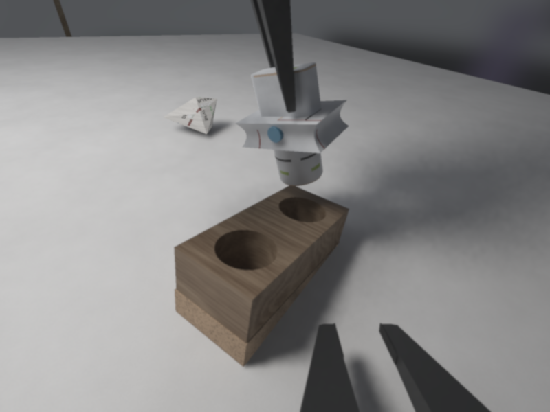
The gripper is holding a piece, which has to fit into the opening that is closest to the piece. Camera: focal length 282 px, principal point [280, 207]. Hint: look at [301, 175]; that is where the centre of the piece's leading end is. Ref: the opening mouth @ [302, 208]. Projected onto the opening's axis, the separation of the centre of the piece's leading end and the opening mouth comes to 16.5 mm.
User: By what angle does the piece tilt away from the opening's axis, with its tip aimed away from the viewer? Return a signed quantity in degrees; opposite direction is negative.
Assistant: 7
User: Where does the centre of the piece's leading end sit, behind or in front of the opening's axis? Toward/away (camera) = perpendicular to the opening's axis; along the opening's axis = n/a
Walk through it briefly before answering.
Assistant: Tip at [301, 175], opening at [302, 208]
Gap along the axis ≈ 16.5 mm
Pushed straight in, it lands at [297, 195]
Its miss has a component of 11.9 px away from the viewer
Scale that way ≈ 0.67 px/mm
Offset = 11.9 / 0.67 = 17.8 mm
So: Behind
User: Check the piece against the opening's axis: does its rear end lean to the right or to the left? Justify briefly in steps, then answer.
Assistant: Tip at [301, 175]
30 mm back along its center line: [294, 134]
If it were straight, that would be at [310, 133]
The difference has a component of 15.2 px to the left
At about 1.54 px/mm, that's 15.2 / 1.54 = 9.9 mm
Its rear end leans asin(9.9 / 30) = 19° that way, so its tip points to the right
So: Left
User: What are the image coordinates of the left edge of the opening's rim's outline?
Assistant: [278, 204]
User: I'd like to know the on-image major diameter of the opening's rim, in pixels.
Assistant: 48
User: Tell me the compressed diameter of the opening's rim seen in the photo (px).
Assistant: 24
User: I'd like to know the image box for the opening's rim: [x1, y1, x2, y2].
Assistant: [278, 197, 326, 222]
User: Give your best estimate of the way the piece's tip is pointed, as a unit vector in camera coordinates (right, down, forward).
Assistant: [0.20, 0.81, 0.55]
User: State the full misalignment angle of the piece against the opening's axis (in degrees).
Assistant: 20
